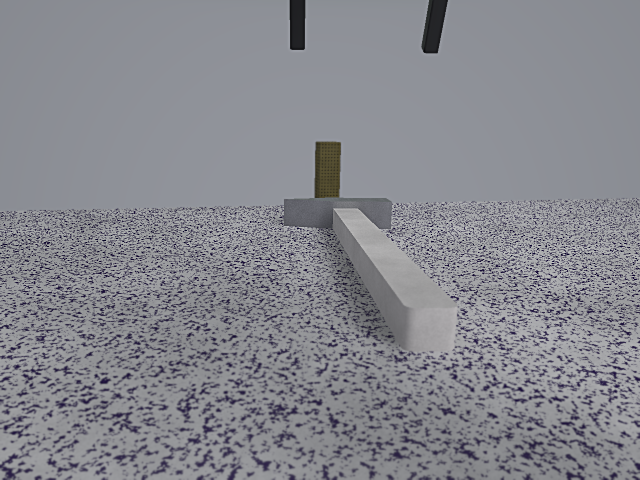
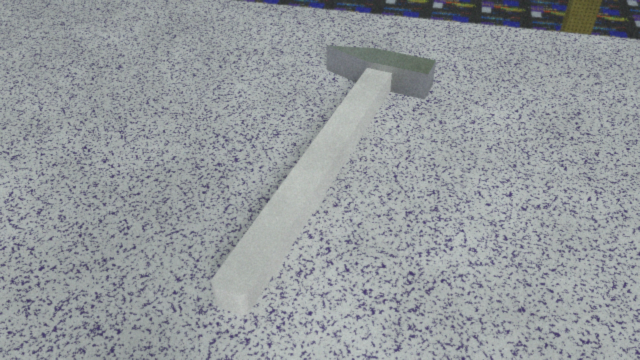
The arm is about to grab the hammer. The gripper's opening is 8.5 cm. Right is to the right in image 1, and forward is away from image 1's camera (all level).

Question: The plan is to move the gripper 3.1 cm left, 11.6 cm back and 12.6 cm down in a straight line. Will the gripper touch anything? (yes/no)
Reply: yes
